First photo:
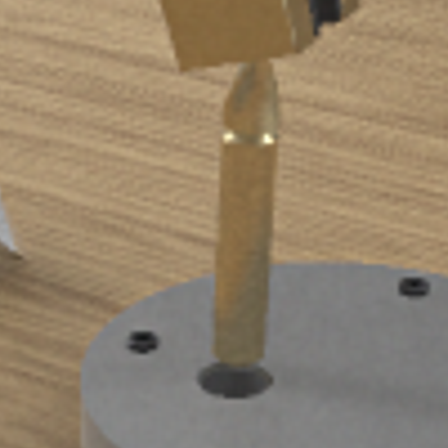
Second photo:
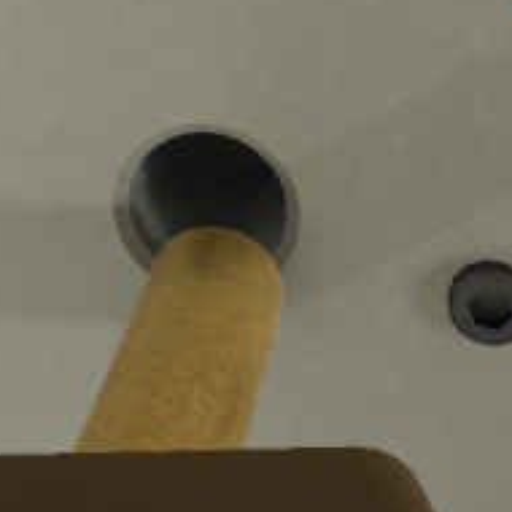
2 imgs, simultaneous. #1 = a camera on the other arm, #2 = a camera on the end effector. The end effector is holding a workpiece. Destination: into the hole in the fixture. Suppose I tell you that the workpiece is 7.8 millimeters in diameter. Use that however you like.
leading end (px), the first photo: [237, 356]
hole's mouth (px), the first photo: [234, 379]
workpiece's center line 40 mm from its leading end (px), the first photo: [252, 90]
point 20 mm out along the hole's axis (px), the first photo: [237, 252]
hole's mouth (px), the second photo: [205, 211]
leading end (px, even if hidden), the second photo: [218, 282]
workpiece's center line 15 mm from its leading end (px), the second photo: [176, 404]
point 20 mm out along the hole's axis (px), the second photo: [153, 369]
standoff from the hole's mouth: 1.7 mm
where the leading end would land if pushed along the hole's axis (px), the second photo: [222, 270]
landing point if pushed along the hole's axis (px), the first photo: [237, 367]

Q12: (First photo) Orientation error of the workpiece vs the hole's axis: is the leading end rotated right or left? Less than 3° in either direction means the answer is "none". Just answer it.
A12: none

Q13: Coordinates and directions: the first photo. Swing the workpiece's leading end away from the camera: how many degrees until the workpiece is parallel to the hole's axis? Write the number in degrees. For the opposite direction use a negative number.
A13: -1

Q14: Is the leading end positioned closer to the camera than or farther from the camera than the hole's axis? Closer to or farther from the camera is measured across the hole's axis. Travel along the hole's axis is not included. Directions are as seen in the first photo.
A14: farther
